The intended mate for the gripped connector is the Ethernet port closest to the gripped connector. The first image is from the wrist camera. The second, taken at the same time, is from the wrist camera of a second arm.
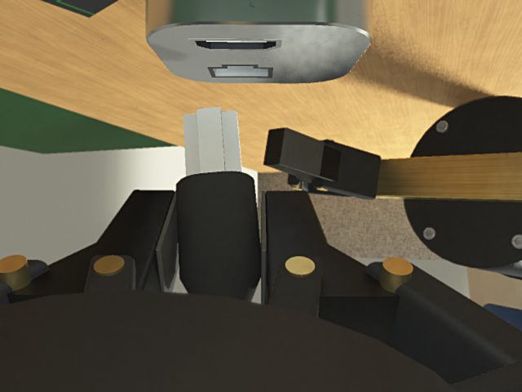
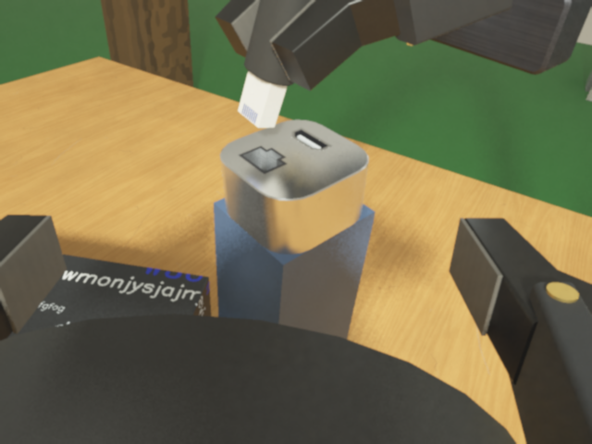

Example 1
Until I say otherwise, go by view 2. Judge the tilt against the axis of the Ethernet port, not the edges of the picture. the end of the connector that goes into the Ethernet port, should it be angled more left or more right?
right

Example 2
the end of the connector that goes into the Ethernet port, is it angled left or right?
left

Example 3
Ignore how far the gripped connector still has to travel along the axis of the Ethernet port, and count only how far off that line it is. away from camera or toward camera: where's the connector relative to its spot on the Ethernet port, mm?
away from camera, 7 mm

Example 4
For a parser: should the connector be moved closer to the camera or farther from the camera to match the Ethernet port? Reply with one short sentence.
It should be moved closer to the camera.

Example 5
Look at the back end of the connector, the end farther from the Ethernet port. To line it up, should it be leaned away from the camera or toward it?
Toward it

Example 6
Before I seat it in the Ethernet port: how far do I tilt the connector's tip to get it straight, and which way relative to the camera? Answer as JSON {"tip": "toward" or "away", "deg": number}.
{"tip": "away", "deg": 6}

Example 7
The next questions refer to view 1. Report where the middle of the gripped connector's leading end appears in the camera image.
[211, 118]

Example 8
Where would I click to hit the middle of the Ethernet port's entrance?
[241, 72]

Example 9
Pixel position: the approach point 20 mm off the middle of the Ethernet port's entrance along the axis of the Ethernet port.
[240, 160]

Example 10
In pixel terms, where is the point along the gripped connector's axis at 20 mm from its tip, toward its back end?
[217, 204]

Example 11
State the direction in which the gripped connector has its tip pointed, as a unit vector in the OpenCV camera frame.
[-0.09, -0.95, 0.29]

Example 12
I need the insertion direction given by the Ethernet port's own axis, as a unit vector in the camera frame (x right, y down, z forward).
[0.01, -1.00, -0.02]

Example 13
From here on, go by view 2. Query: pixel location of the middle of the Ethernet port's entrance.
[262, 159]

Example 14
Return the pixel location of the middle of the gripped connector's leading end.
[255, 119]

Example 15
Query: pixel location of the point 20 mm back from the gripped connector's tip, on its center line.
[273, 59]

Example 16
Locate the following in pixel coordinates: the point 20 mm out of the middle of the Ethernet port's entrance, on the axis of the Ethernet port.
[260, 102]

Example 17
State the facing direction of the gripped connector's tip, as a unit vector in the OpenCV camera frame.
[-0.31, 0.80, 0.52]

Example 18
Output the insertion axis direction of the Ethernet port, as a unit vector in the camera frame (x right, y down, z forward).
[-0.01, 0.76, 0.65]

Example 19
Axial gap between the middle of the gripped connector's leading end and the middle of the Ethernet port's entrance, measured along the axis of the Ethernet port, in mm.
11 mm

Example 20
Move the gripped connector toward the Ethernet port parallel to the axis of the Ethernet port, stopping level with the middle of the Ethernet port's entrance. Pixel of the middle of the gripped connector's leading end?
[257, 148]

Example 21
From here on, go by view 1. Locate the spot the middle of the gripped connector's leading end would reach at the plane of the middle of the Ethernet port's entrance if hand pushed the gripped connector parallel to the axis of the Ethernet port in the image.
[211, 69]
